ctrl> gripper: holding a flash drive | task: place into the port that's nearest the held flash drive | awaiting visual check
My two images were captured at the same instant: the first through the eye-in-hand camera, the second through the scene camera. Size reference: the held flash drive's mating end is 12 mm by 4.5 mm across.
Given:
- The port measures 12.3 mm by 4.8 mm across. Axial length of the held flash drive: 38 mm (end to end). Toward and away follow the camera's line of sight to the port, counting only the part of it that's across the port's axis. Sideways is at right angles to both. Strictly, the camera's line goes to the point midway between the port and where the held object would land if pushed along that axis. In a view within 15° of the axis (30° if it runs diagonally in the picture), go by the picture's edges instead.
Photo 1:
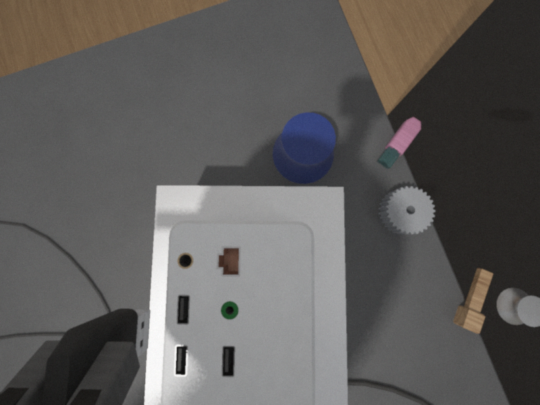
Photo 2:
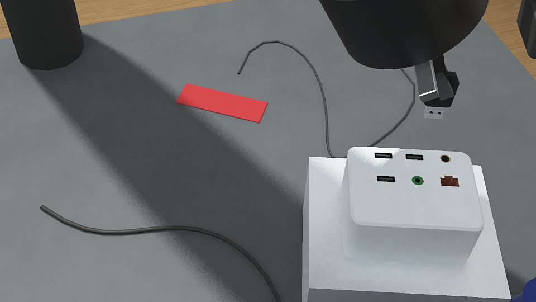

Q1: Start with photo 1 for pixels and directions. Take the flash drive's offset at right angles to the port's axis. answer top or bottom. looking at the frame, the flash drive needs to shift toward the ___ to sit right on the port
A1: bottom
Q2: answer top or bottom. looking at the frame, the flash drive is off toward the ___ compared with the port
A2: top
